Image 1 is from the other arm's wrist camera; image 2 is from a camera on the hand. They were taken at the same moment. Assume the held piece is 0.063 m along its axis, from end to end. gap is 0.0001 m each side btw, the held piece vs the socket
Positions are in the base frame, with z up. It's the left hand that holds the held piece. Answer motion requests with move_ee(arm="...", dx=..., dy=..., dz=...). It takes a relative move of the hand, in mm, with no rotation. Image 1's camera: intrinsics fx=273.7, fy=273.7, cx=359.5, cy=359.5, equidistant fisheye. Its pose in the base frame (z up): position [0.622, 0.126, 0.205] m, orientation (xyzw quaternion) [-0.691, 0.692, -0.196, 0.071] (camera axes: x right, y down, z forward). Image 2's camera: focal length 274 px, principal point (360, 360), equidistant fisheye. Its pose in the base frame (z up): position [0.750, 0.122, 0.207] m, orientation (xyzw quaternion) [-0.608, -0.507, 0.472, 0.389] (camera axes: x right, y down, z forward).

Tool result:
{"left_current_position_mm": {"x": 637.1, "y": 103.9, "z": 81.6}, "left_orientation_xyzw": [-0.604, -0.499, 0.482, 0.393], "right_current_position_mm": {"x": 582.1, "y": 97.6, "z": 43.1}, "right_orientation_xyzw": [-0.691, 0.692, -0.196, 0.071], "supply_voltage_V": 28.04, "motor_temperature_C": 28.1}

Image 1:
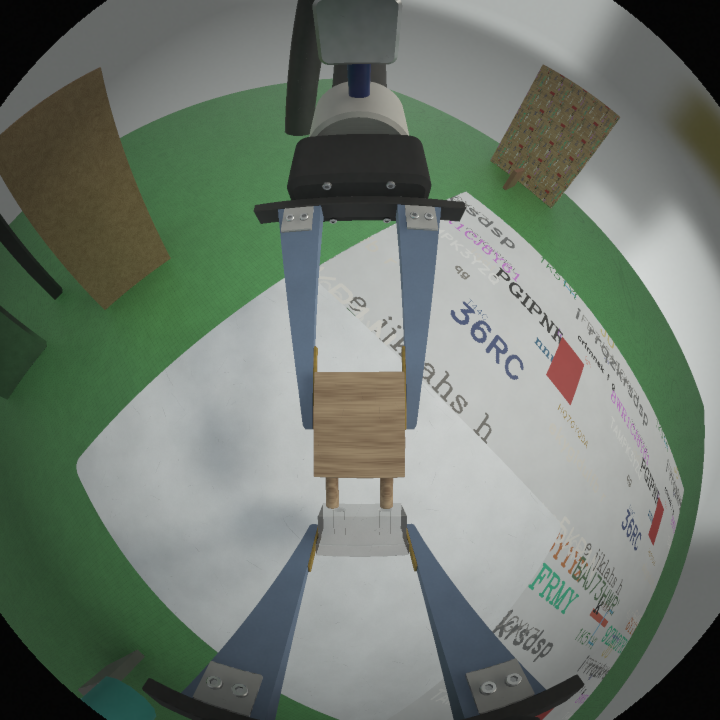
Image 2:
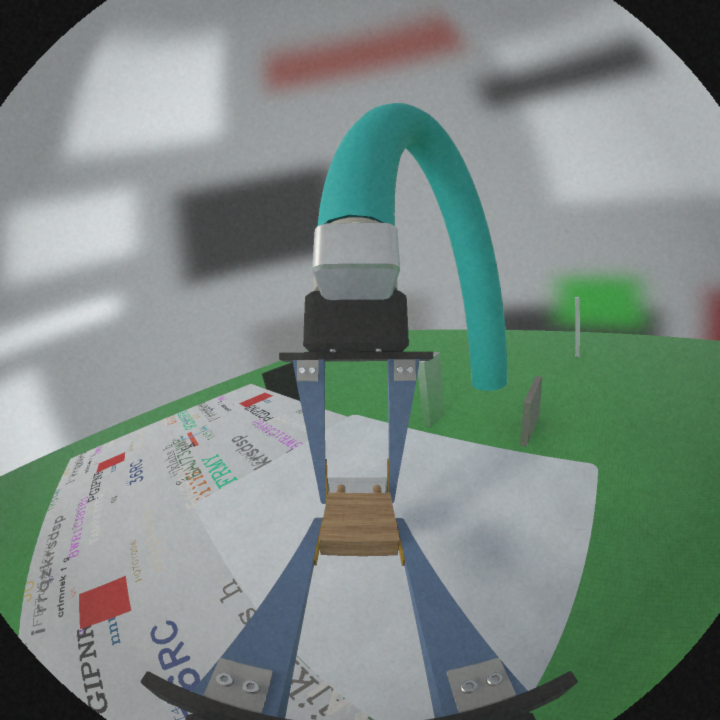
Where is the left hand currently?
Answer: {"x": 637.1, "y": 103.9, "z": 81.6}
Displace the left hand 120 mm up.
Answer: move_ee(arm="left", dx=0.0, dy=0.0, dz=120.0)
